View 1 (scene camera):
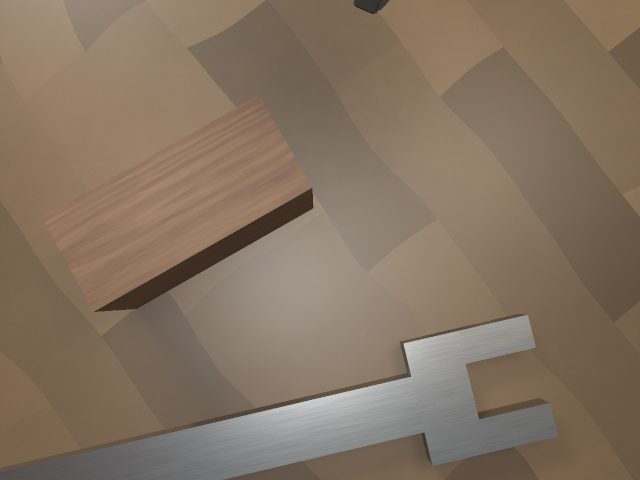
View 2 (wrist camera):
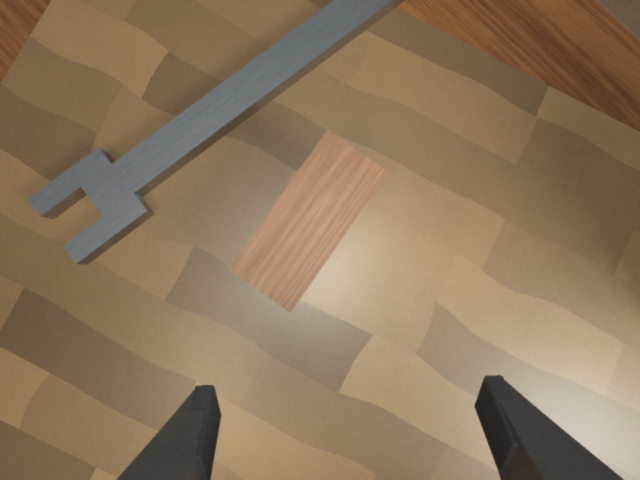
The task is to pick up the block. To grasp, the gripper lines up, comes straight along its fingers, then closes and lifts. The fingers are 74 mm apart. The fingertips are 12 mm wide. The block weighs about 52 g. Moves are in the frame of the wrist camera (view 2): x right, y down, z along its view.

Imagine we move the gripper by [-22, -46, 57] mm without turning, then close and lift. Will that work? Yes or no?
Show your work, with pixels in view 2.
Open fingertips: [197, 237] and [374, 233]
Their height above the table: 30 mm
Way in: clear.
The fingers overlap it by 23 mm from their tips.
Width at the pads: 40 mm
Once gripped, the pads press on it head-on.
Weight: about 52 g
Center of mass: [309, 226]
The pads can hold that.
Answer: Yes

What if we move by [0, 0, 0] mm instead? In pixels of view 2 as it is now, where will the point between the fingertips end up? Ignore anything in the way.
[349, 395]

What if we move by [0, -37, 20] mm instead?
[345, 260]

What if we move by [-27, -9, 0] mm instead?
[252, 363]
